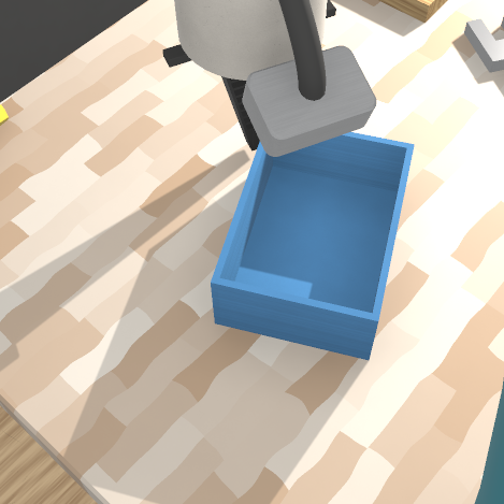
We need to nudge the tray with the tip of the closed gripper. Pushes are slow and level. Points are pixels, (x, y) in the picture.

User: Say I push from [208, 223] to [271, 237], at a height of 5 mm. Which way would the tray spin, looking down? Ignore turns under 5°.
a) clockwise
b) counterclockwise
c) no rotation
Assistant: c
